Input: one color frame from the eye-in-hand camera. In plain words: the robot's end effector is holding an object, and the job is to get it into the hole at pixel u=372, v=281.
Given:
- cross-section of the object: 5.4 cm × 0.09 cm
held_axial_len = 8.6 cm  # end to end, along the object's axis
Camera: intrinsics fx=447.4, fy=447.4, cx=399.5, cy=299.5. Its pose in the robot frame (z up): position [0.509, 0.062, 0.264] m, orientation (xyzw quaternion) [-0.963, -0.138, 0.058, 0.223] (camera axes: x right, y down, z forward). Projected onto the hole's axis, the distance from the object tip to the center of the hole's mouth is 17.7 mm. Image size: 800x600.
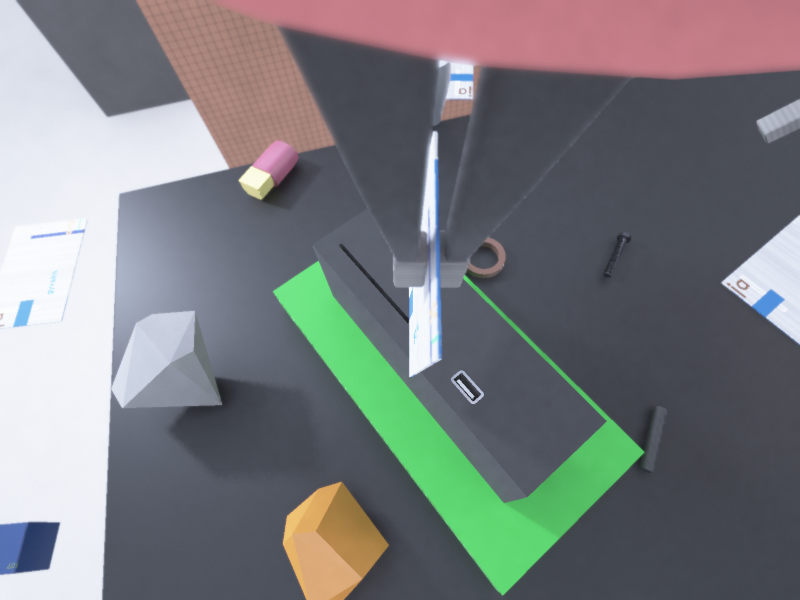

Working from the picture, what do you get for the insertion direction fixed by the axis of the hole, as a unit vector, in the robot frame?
[0.00, 0.00, -1.00]
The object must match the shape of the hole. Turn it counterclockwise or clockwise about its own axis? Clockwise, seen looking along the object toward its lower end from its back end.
counterclockwise
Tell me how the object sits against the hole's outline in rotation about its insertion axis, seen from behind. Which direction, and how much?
Clockwise, 38 degrees
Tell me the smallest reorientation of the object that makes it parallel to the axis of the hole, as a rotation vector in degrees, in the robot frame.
[-12, -10, 0]
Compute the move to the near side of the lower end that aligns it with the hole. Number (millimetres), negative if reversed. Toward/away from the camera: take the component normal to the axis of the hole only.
-26.5
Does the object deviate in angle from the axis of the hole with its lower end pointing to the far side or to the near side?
far side
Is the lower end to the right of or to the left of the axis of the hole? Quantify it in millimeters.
right, 14.3 mm
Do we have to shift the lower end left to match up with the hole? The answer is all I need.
yes
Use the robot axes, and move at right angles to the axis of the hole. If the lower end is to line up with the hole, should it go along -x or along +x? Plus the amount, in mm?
-x, 24.3 mm
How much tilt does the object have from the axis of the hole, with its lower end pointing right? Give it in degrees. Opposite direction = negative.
-4
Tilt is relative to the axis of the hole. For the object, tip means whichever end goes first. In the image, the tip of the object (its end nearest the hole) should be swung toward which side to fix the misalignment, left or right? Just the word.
right
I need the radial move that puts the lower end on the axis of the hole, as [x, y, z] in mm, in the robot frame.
[-24.3, 17.8, 0.0]
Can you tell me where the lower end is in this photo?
x=410, y=310
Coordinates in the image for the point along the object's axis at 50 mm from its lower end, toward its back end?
x=422, y=279
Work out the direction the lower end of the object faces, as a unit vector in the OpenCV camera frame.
[-0.05, 0.21, 0.98]
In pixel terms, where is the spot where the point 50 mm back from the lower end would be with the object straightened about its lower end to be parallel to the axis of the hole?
x=405, y=242
